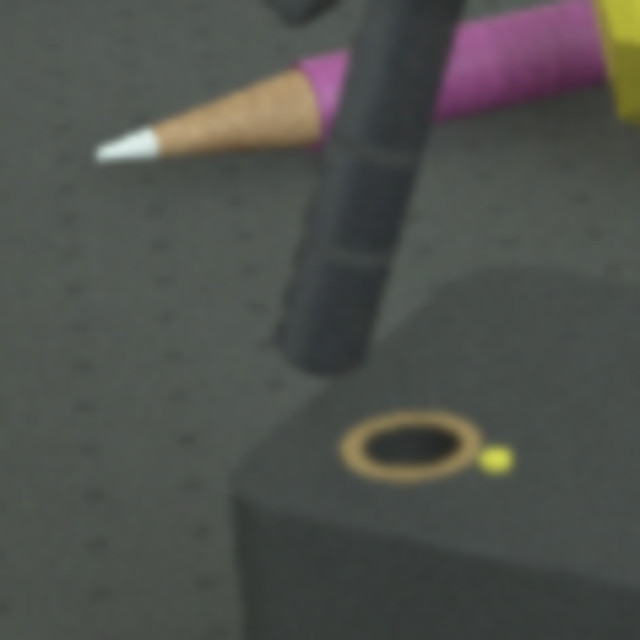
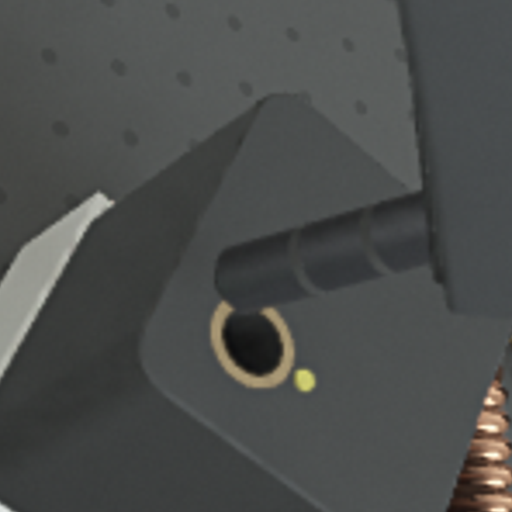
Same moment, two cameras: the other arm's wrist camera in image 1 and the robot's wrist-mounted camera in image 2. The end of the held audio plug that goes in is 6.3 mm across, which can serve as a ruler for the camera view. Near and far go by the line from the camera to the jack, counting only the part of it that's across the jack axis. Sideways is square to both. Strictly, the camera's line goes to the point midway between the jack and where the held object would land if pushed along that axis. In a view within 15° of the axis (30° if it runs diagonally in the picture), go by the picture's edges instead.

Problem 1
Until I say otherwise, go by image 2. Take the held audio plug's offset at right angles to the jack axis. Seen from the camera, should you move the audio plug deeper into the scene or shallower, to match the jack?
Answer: Deeper

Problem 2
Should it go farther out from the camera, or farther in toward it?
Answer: Farther out from the camera, 3.3 mm.

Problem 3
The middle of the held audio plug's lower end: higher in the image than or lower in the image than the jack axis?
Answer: Higher

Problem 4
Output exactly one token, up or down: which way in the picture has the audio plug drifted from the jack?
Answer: up

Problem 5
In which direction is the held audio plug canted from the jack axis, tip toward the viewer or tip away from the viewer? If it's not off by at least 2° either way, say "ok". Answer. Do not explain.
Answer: Toward

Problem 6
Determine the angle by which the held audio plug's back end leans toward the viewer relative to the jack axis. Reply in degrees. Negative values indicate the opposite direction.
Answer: -13

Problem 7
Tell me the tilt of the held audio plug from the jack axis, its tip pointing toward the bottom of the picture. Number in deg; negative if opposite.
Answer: -13

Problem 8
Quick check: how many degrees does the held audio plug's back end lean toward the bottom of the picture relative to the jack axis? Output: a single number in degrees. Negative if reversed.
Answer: +13

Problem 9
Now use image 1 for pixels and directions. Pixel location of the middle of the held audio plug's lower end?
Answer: (316, 359)

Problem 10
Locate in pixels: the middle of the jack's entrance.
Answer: (411, 446)

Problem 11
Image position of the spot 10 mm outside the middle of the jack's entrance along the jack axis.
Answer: (402, 309)

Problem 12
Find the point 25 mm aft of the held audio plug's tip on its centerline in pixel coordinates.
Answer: (408, 22)

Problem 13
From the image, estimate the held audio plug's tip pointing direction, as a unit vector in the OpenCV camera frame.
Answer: [-0.25, 0.85, 0.46]

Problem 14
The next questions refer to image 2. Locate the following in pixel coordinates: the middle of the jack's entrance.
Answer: (252, 341)

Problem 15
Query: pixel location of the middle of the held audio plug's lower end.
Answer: (229, 283)

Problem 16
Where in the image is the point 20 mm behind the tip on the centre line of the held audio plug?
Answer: (414, 230)

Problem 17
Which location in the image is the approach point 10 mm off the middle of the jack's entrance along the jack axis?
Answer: (315, 305)

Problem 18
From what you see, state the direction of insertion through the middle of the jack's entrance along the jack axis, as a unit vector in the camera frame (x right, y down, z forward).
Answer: [-0.70, 0.32, 0.64]

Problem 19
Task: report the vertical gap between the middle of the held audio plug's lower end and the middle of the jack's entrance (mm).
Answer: 5.4 mm

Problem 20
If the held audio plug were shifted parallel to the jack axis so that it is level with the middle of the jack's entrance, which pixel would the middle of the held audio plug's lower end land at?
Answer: (196, 303)

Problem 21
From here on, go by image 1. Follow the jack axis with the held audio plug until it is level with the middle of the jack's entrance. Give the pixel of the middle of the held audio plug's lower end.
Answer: (322, 431)
